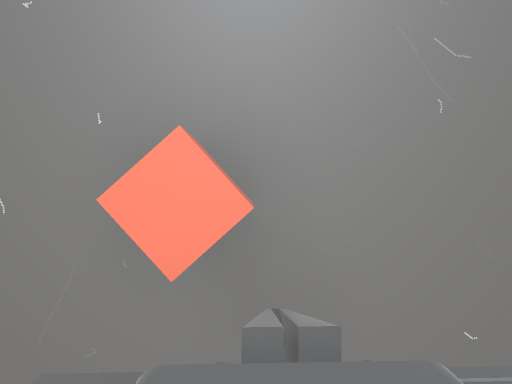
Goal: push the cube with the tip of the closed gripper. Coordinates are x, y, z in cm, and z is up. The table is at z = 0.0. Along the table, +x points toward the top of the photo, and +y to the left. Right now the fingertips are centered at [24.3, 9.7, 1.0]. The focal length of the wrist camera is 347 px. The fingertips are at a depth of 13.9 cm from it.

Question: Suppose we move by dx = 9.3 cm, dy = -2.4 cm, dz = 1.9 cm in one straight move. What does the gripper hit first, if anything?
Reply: Nothing
